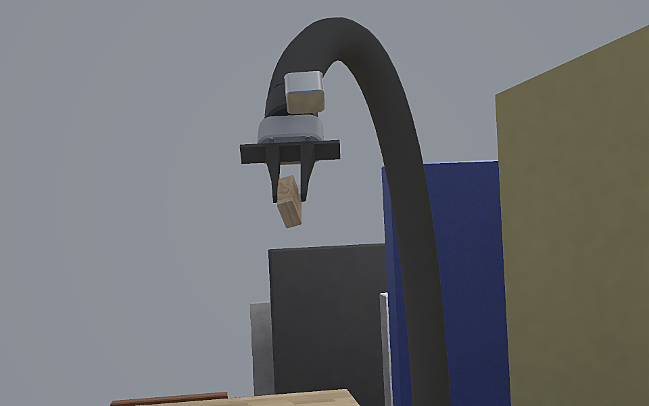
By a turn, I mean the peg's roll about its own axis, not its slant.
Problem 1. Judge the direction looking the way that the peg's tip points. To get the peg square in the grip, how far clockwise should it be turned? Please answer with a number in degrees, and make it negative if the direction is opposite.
-15
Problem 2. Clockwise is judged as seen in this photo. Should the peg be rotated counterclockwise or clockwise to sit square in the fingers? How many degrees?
Clockwise, 15°
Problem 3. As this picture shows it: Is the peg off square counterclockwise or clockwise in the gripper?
Counterclockwise
